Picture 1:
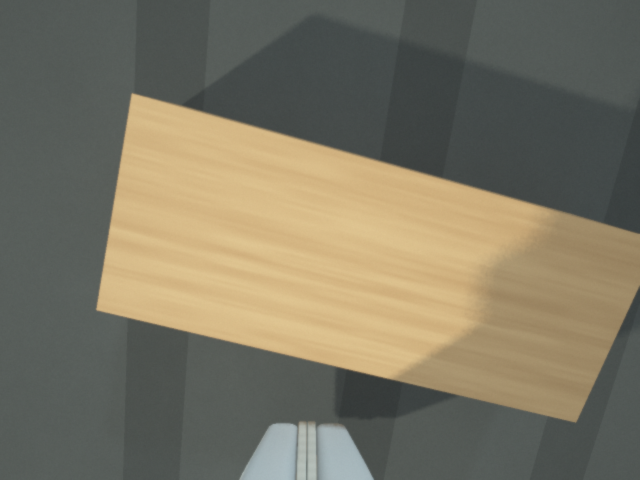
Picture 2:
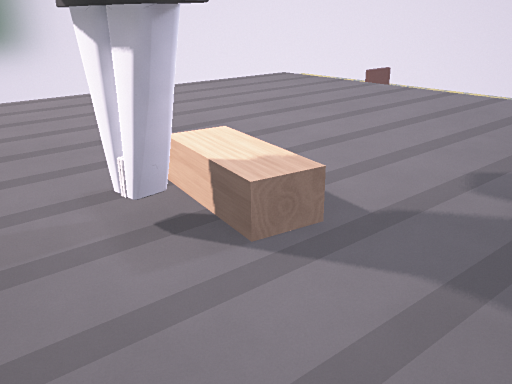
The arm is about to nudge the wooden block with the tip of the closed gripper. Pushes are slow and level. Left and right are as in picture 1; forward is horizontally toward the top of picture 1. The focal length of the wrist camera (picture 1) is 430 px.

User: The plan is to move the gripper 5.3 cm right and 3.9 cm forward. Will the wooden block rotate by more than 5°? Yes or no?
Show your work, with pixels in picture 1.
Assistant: The push goes from (306, 453) to (573, 281).
In picture 1, it goes mostly right.
The center of mass is at (367, 255).
The push's line passes below the center of mass.
Pushing right, below the center of mass, turns it counterclockwise.
Answer: Yes
